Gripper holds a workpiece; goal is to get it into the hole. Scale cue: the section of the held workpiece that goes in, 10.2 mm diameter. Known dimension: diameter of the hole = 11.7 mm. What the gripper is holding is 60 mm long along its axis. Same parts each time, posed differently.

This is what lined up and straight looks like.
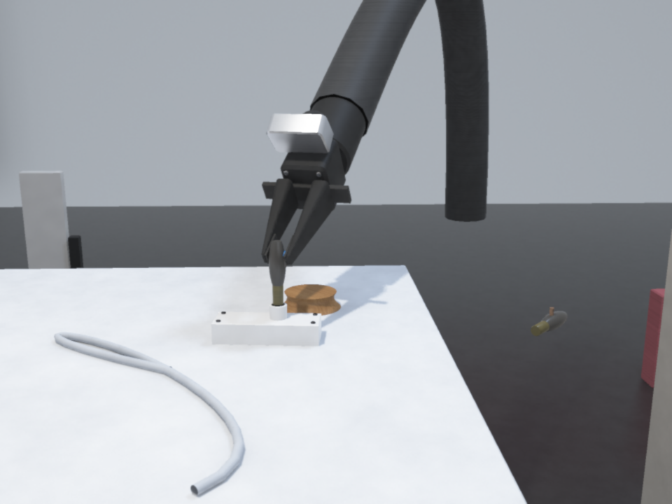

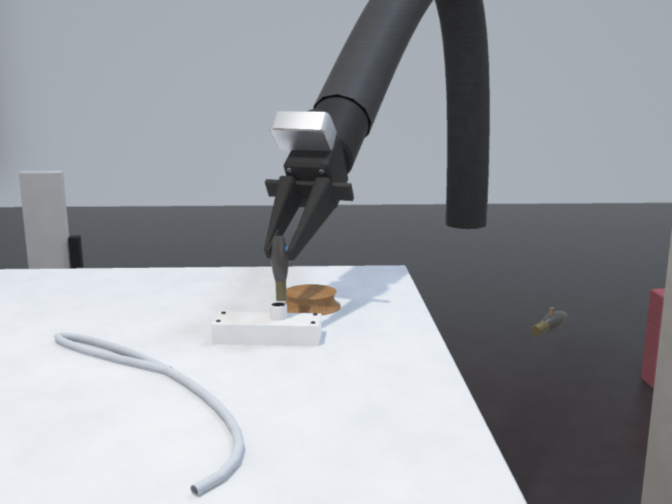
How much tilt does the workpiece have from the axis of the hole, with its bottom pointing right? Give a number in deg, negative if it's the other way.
1
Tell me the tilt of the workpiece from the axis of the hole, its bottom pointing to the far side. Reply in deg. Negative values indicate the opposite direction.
-6
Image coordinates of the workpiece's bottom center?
(281, 300)
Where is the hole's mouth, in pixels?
(278, 304)

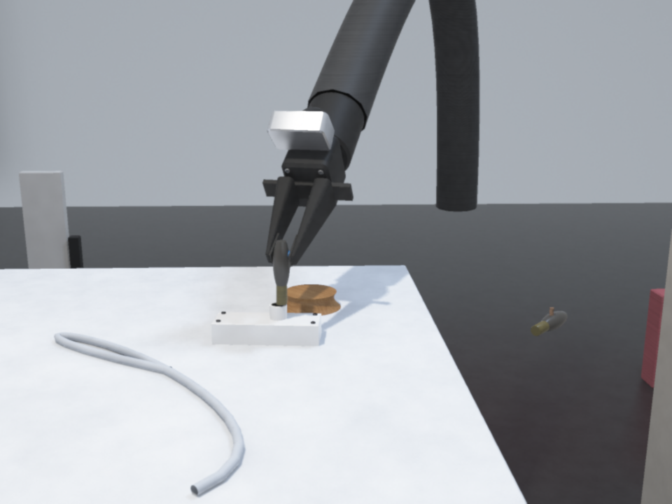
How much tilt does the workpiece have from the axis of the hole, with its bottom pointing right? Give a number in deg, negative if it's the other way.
-1
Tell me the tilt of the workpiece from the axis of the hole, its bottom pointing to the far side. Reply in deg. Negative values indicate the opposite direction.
1
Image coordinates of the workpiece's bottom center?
(281, 303)
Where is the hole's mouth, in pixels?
(278, 304)

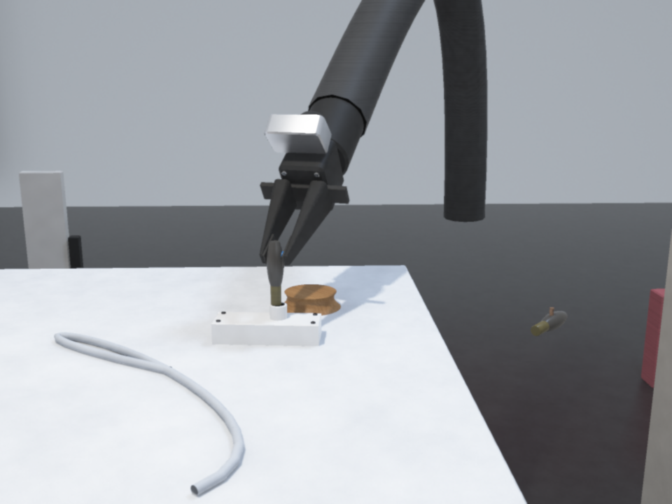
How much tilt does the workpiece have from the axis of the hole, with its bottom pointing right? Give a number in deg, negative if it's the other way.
0
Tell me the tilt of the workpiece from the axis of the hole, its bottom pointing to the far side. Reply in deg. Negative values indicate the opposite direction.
0
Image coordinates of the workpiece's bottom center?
(276, 304)
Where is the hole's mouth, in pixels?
(278, 304)

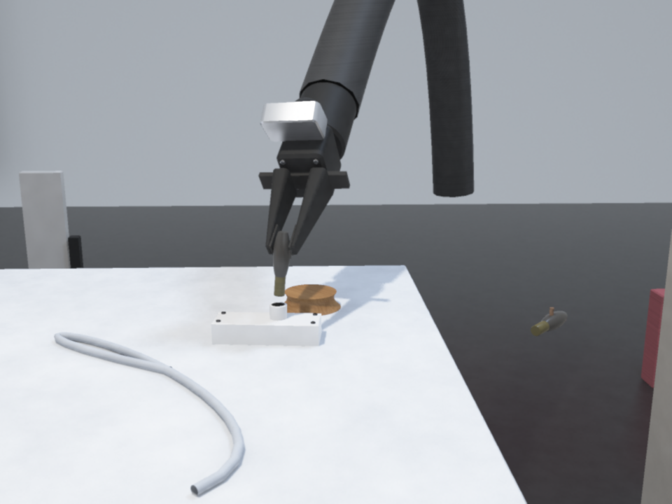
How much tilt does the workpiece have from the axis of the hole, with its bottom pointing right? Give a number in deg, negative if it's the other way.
-5
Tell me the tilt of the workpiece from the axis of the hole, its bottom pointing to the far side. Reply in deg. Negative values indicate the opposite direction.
-2
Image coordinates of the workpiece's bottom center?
(279, 295)
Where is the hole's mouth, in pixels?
(278, 304)
